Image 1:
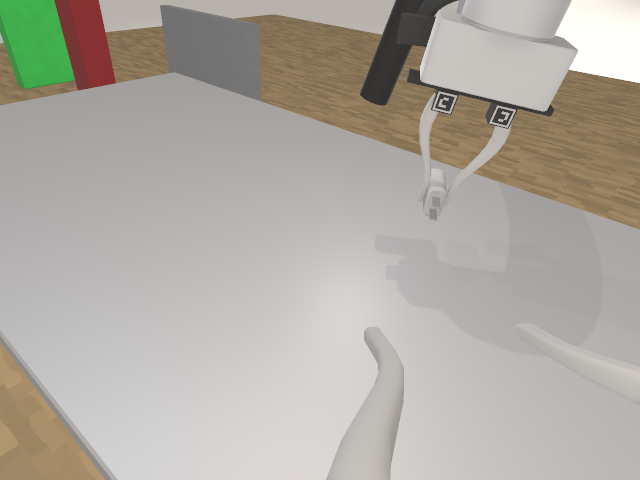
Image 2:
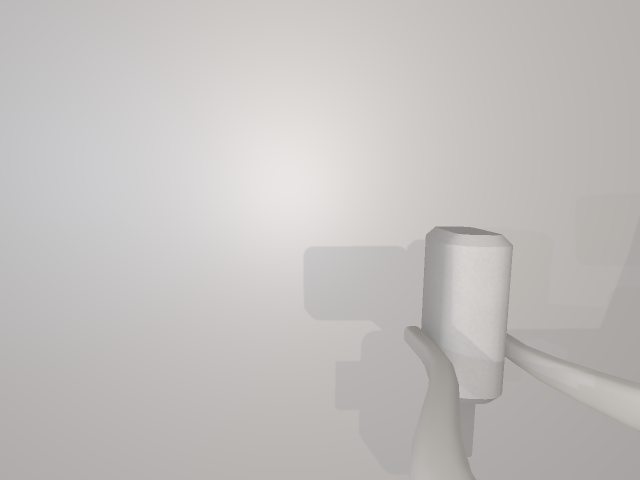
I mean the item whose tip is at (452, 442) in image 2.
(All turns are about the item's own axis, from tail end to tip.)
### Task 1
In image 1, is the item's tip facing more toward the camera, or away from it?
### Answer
toward
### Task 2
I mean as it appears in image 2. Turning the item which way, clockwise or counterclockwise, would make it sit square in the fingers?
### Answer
counterclockwise
